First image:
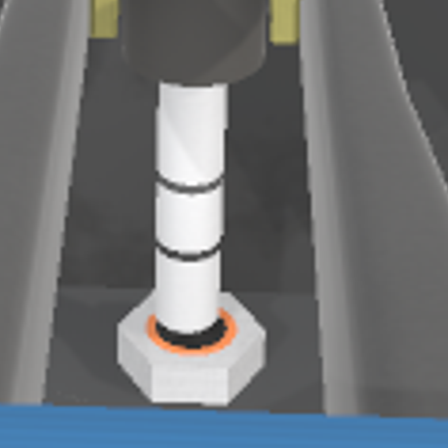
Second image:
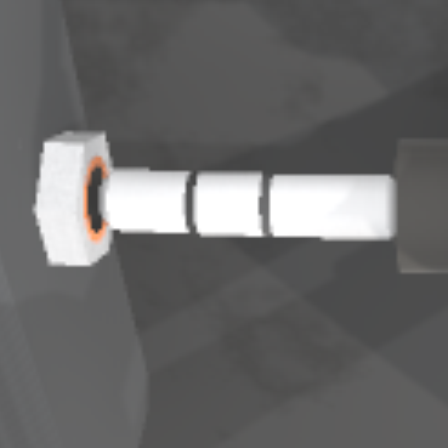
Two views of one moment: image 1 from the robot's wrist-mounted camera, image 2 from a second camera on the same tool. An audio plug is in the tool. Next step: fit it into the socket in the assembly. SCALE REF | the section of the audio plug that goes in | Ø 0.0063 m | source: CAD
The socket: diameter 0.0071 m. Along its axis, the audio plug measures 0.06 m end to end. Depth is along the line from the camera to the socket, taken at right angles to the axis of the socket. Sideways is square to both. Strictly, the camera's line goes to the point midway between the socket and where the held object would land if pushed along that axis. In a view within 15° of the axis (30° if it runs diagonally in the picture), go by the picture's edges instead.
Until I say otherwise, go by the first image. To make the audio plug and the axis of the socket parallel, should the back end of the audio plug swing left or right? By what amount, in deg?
0.0 degrees
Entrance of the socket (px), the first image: (191, 327)
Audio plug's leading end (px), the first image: (186, 320)
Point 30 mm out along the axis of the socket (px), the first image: (199, 61)
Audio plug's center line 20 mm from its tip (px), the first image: (191, 145)
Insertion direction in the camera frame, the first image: [-0.02, 0.92, 0.38]
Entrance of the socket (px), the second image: (96, 199)
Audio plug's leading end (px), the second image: (105, 198)
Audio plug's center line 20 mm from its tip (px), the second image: (299, 205)
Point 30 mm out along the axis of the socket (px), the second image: (388, 207)
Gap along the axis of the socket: 0.0012 m
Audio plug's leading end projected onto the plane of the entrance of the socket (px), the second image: (94, 198)
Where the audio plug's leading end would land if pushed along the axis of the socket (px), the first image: (185, 330)
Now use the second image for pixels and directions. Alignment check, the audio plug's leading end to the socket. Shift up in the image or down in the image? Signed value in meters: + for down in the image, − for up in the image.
0.0001
